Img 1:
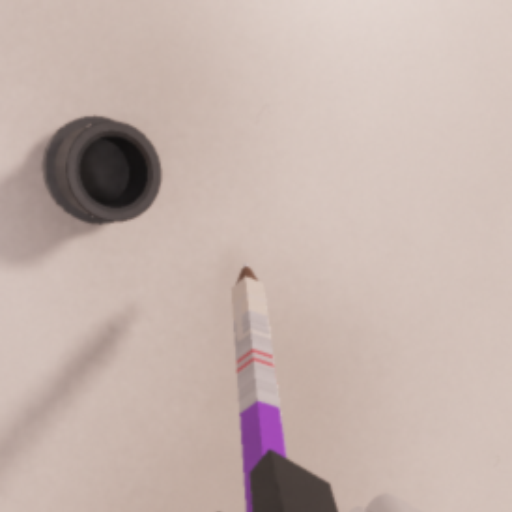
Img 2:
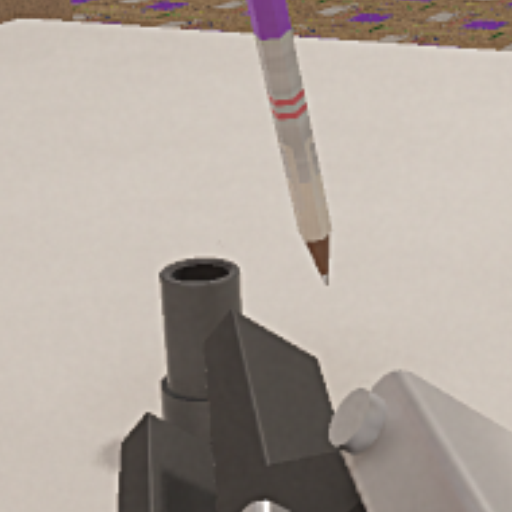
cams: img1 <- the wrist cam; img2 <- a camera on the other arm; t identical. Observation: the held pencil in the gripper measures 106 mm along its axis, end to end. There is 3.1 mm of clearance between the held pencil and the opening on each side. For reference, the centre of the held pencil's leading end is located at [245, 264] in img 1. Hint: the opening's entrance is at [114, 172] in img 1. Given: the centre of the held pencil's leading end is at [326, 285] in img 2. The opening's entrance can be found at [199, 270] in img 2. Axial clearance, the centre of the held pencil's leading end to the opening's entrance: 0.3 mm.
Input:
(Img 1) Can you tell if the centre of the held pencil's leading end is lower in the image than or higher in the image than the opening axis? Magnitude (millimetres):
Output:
18.7 mm lower
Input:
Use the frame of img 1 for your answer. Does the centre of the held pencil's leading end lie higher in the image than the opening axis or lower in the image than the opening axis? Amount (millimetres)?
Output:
18.7 mm lower
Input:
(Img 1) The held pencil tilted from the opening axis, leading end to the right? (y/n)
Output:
yes
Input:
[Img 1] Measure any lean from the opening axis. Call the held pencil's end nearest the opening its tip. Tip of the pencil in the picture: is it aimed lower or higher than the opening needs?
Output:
higher
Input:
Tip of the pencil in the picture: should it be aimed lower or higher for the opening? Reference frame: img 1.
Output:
lower
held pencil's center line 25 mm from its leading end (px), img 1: [250, 314]
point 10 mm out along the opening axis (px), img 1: [121, 172]
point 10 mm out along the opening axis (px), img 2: [196, 230]
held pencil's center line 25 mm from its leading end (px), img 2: [308, 196]
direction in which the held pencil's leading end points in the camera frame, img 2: [0.19, 0.69, 0.70]
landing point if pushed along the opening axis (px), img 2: [327, 286]
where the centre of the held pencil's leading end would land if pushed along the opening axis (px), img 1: [245, 264]
